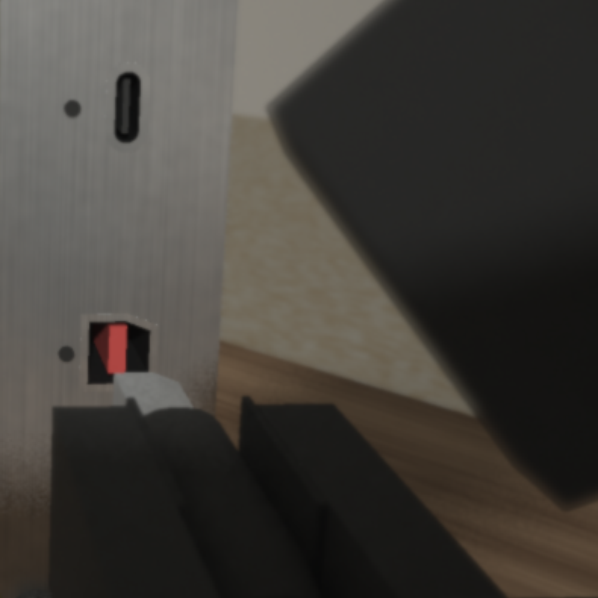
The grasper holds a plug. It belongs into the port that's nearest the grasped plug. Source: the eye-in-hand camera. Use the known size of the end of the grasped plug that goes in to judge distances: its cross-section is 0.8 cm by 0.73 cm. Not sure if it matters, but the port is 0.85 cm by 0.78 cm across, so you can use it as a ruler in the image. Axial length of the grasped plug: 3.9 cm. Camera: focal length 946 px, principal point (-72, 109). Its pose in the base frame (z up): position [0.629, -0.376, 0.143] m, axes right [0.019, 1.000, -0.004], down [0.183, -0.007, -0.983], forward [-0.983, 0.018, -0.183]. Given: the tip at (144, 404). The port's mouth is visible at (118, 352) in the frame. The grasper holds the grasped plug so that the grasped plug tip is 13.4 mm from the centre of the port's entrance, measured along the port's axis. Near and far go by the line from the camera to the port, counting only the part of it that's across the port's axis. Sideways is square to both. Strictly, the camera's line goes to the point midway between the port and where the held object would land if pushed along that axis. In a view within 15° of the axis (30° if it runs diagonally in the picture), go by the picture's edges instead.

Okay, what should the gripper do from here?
It's lined up and straight, so slide it straight in.
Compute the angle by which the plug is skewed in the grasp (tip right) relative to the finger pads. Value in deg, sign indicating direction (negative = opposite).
0
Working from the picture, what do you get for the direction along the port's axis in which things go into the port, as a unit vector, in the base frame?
[-1.00, 0.00, 0.00]
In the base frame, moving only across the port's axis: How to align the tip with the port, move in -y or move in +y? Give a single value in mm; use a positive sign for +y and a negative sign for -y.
0.0
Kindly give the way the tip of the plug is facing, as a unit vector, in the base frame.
[-1.00, 0.00, 0.00]
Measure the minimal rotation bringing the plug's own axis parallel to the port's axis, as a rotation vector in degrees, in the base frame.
[0, 0, 0]
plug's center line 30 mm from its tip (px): (233, 584)
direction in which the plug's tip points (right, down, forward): [-0.02, -0.18, 0.98]
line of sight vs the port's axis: 28°
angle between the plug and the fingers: 0°
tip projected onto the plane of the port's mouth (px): (118, 352)
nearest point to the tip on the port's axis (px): (144, 404)
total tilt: 0°
